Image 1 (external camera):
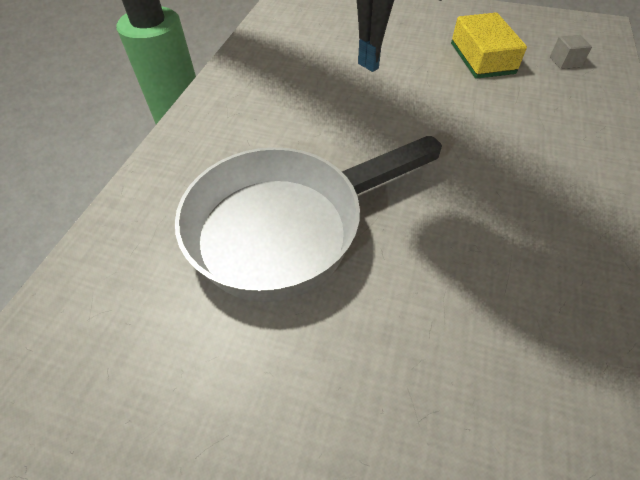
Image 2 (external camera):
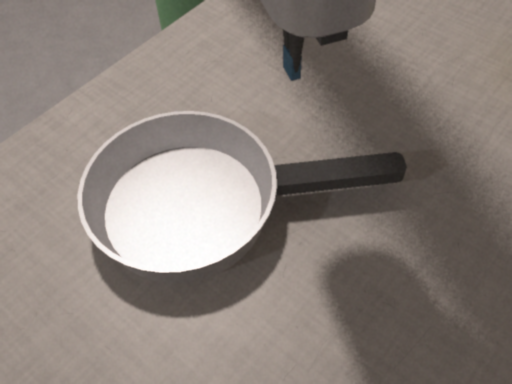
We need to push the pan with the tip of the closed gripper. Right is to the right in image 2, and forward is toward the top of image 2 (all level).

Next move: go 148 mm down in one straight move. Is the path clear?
No
